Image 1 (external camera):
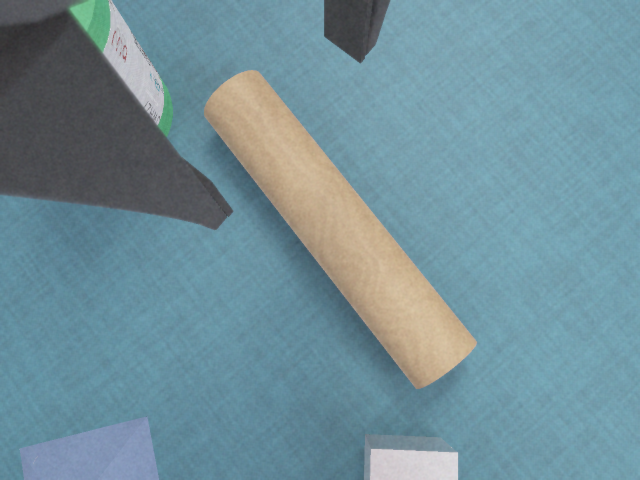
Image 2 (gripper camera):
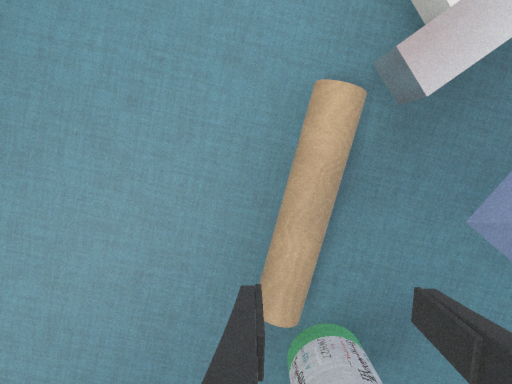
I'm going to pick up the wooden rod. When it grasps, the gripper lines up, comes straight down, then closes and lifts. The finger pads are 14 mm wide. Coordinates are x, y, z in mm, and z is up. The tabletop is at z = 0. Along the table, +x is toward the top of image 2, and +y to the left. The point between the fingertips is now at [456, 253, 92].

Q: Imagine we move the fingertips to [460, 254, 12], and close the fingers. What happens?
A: It's held firmly, and lifts cleanly.

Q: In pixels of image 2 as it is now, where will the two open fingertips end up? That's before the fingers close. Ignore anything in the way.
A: [256, 234] and [345, 236]

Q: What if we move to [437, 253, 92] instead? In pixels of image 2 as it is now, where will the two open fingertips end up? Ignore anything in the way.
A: [260, 348] and [408, 350]

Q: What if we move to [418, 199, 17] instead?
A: [339, 299] and [428, 300]

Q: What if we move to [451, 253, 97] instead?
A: [261, 320] and [417, 323]

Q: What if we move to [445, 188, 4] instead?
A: [352, 252] and [437, 254]
